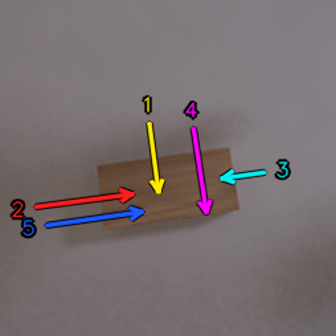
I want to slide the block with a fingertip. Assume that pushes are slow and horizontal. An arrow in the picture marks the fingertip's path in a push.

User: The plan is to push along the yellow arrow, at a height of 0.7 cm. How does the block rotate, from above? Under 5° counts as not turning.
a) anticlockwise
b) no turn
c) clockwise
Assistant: a
